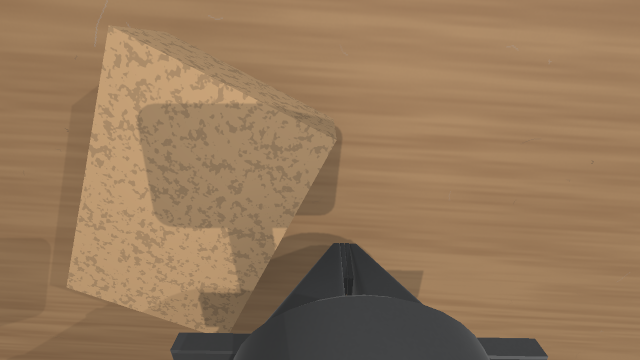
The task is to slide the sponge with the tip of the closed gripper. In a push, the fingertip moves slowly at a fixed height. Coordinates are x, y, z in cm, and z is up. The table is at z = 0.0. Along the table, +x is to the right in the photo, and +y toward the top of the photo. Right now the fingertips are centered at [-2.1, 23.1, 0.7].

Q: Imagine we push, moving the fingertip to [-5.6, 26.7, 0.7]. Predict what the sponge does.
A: It slides, and turns counterclockwise by about 25° (seen from above).

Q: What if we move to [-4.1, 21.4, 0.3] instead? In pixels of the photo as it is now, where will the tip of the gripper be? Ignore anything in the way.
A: [302, 275]

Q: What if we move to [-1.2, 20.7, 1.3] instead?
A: [362, 302]
